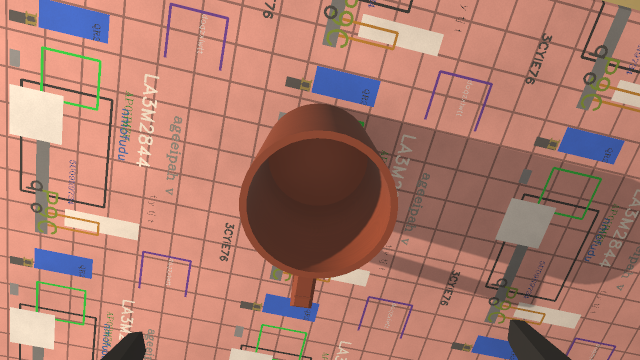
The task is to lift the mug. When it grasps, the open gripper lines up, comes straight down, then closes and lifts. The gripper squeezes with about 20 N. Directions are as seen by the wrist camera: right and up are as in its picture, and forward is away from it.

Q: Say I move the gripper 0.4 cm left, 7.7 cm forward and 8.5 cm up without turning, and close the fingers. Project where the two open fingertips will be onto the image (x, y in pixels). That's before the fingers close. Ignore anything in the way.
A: (206, 103) and (426, 96)

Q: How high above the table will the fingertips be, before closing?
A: 7.0 cm

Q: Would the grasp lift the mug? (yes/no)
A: no
